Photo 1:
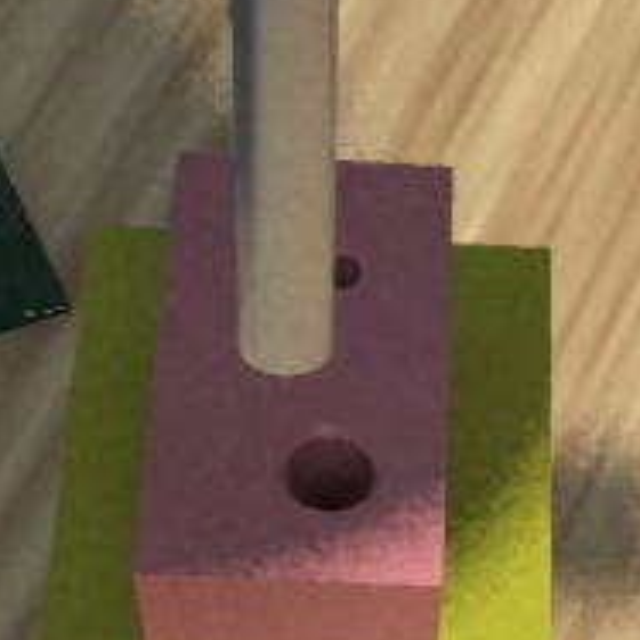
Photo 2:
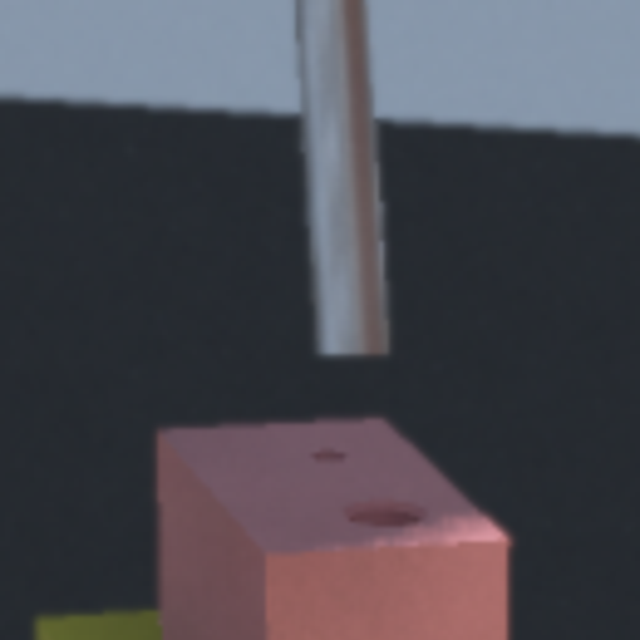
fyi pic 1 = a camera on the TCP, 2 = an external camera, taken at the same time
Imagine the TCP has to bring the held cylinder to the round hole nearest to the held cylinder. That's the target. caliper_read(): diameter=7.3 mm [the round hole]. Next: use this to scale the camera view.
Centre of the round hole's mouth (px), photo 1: [329, 468]
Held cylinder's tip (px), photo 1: [285, 345]
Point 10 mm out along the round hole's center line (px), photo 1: [329, 396]
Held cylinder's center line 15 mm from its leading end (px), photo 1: [285, 173]
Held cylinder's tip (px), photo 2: [353, 354]
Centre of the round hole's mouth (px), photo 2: [384, 513]
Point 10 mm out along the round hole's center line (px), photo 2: [385, 415]
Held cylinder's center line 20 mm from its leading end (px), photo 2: [340, 144]
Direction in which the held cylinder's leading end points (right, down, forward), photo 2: [0.03, 0.98, 0.21]
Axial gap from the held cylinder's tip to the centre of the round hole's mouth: 16.4 mm
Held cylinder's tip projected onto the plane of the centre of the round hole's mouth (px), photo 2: [353, 515]
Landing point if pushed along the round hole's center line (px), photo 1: [289, 467]
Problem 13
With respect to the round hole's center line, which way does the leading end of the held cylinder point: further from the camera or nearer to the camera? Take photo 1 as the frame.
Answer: Nearer
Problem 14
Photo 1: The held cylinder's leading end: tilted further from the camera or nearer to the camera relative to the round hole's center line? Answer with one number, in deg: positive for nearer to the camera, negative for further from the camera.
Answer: 14
